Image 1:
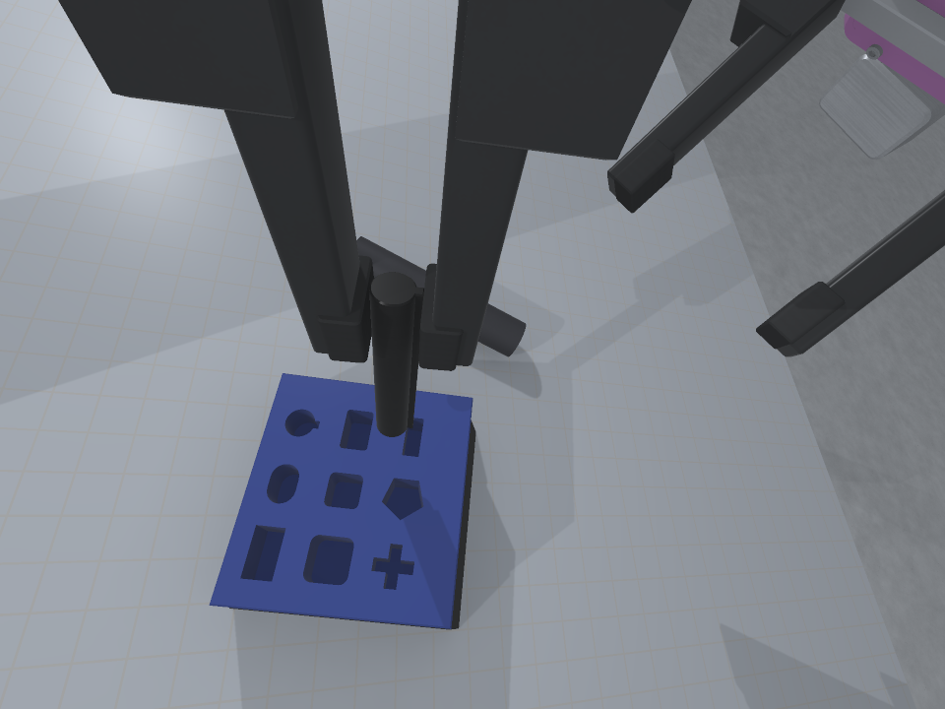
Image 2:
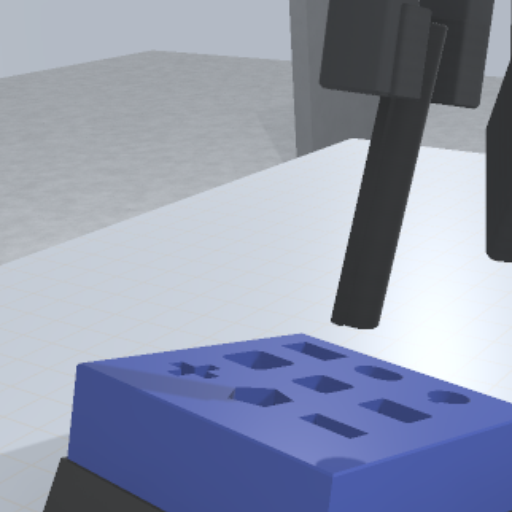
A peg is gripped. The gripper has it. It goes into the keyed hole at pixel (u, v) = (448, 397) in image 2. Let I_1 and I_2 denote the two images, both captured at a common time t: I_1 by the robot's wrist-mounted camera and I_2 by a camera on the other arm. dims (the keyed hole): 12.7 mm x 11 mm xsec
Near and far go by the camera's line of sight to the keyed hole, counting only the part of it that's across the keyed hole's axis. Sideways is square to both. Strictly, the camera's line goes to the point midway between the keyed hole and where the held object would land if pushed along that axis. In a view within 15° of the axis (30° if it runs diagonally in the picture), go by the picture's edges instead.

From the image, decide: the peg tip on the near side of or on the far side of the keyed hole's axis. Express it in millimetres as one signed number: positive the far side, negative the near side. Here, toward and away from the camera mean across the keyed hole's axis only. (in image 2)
-28

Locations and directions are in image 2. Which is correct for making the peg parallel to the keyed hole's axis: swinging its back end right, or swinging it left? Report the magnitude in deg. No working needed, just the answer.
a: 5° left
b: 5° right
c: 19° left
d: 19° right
a

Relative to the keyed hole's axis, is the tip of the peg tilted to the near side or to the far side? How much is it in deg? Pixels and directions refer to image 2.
Far side, 5°

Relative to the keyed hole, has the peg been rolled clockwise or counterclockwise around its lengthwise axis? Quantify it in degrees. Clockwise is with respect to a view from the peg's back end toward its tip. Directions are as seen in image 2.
Counterclockwise, 3°

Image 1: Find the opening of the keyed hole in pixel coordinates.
(300, 422)

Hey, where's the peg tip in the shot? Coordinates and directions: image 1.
(392, 423)

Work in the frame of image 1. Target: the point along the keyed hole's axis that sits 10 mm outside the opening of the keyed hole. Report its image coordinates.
(294, 413)

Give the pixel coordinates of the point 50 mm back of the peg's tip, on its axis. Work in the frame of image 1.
(393, 335)

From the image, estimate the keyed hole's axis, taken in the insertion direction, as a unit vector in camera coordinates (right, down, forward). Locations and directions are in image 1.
[-0.12, 0.47, 0.88]

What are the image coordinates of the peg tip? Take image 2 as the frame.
(354, 321)

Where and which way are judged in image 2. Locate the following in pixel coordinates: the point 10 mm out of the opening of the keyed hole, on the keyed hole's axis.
(454, 358)

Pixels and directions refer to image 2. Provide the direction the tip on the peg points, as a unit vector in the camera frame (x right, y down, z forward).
[-0.22, 0.96, 0.19]

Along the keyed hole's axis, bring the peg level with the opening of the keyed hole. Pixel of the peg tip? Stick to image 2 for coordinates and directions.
(342, 416)

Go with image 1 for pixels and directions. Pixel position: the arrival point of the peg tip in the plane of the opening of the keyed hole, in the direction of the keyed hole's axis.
(394, 442)

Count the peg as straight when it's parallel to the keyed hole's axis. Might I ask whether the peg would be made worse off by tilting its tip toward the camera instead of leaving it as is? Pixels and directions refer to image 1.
Yes

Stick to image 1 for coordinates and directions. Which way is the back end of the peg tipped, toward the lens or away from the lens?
Away from the lens
